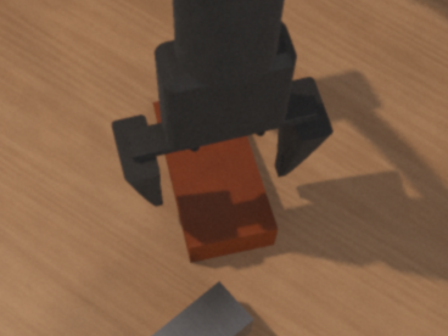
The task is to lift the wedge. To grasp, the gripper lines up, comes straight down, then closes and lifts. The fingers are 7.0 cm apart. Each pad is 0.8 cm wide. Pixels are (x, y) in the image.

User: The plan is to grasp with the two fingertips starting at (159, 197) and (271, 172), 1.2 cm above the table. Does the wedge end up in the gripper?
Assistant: Yes
